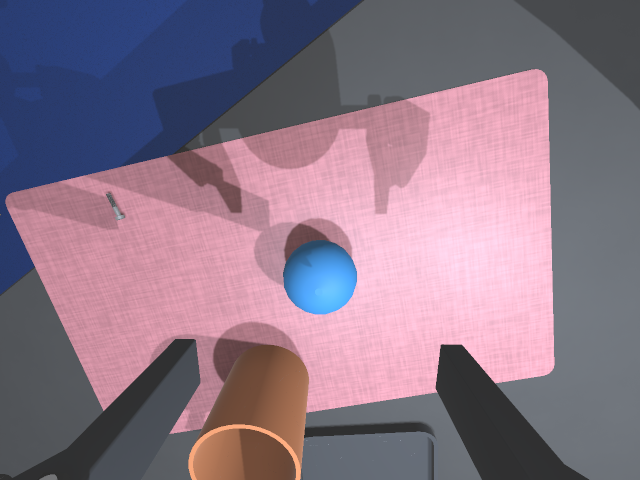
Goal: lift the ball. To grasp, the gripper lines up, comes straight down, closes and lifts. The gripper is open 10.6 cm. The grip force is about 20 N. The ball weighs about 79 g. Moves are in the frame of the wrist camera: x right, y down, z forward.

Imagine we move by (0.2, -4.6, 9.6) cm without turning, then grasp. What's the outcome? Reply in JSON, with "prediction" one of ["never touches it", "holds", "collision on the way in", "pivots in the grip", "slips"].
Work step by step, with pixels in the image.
Open fingertips: (254, 250) and (387, 252)
Their height above the table: 4.4 cm
Way in: clear.
The fingers overlap it by 1.5 cm from their tips.
They meet a corner or a slope.
That's too steep for friction to hold.
Answer: {"prediction": "slips"}

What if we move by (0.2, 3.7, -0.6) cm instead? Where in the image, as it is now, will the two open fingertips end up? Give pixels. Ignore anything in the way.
(197, 453) and (449, 461)

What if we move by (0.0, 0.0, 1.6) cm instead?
(212, 348) and (424, 352)

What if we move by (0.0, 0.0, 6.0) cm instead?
(238, 321) and (398, 324)

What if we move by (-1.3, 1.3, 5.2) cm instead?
(213, 345) and (380, 349)
